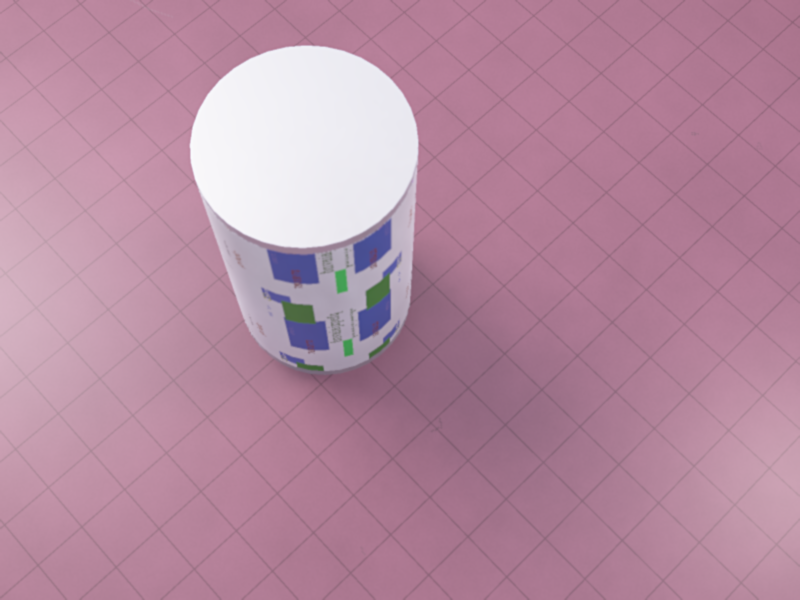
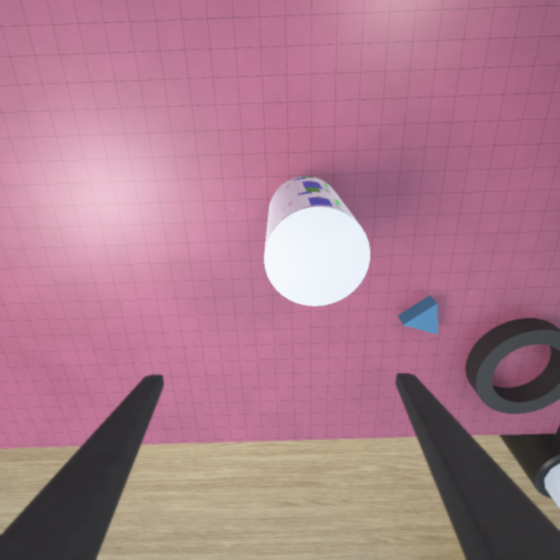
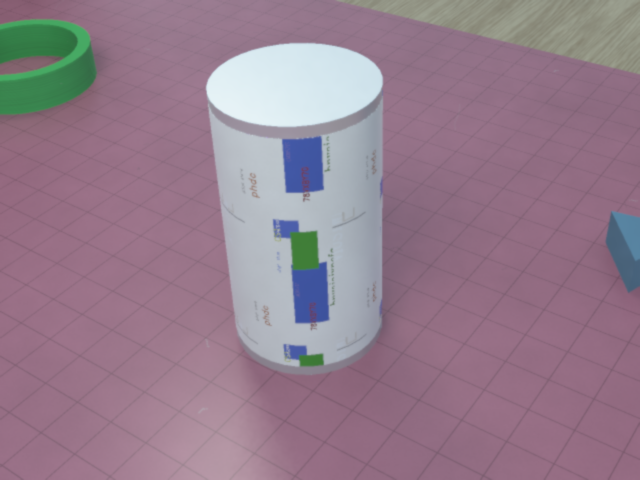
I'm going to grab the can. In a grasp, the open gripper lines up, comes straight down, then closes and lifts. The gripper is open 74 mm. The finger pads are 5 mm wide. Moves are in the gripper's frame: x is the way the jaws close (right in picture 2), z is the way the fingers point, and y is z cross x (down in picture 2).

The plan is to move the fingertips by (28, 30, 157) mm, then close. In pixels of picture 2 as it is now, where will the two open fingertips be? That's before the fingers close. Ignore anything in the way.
(266, 273) and (366, 273)

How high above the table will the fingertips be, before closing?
86 mm

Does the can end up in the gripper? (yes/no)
no

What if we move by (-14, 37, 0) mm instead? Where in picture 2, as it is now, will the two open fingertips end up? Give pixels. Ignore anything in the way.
(139, 461) and (345, 460)

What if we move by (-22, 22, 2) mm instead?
(110, 427) and (322, 425)

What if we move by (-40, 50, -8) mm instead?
(62, 509) and (272, 507)

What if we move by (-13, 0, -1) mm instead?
(120, 382) and (355, 381)

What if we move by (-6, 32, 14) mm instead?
(168, 421) and (358, 420)
